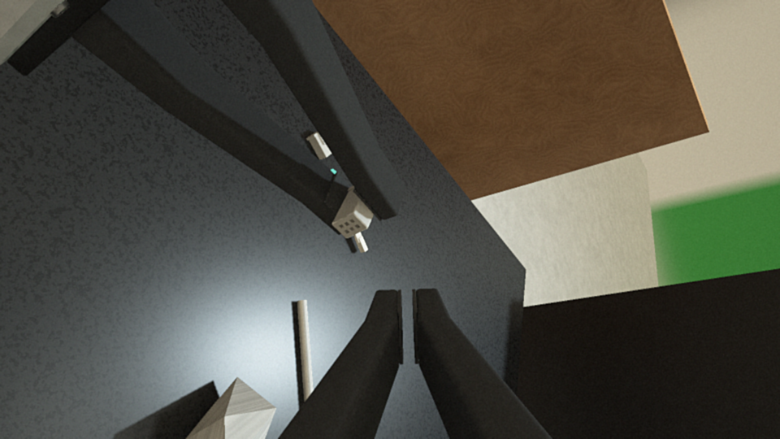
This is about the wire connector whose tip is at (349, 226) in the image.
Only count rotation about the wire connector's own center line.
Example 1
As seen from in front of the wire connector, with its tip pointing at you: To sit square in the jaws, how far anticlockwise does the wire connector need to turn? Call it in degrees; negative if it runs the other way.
-8
